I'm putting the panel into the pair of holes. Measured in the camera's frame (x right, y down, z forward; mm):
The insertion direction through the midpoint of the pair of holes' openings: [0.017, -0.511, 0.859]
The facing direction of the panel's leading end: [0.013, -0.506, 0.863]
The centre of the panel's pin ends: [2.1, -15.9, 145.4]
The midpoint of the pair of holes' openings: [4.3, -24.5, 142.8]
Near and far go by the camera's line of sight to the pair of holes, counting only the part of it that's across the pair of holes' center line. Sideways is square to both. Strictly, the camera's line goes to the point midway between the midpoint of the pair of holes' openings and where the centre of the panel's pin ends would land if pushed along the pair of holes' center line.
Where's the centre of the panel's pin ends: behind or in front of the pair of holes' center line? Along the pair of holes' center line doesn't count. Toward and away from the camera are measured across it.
behind
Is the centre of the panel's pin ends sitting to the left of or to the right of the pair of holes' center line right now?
left
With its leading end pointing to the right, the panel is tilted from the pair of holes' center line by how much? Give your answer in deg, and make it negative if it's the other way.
0
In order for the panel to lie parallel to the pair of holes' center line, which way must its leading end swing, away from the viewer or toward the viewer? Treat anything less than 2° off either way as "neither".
neither
